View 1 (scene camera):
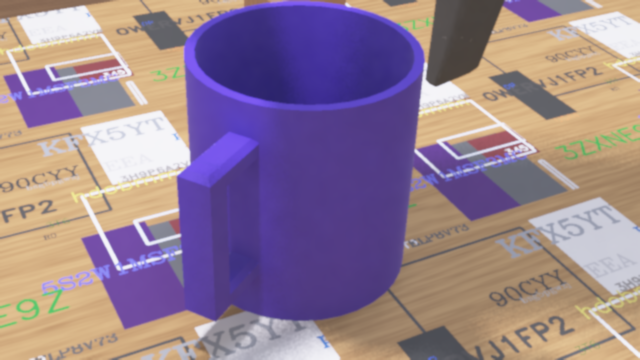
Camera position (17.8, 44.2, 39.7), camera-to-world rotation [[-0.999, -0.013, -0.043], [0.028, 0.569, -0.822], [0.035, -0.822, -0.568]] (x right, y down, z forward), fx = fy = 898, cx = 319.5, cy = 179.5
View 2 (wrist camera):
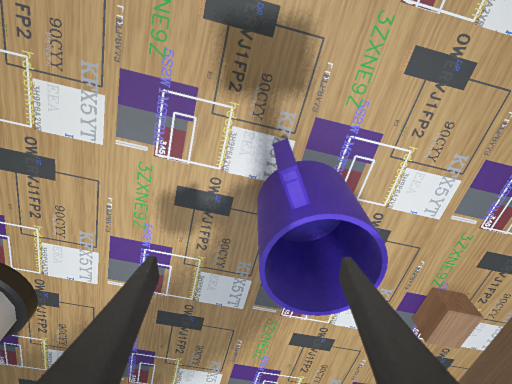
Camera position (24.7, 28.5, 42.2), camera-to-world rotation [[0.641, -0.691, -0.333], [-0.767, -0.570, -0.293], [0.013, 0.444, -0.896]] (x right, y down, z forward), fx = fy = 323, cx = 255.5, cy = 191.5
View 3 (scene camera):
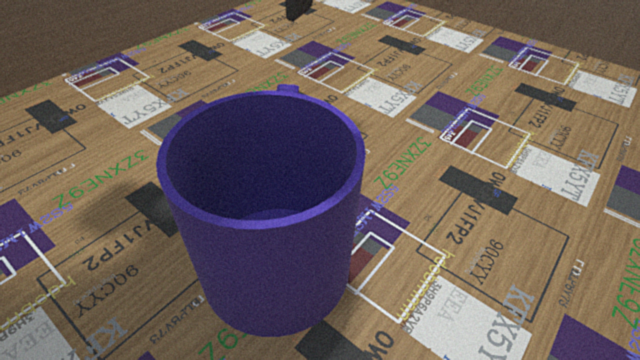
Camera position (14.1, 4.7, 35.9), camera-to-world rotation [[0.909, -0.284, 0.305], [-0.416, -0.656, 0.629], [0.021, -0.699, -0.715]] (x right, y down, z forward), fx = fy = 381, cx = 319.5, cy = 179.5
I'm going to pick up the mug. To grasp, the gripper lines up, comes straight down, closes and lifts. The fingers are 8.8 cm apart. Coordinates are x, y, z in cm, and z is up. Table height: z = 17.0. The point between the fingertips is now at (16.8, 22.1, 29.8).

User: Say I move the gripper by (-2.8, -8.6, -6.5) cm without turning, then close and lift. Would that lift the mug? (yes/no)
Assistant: no
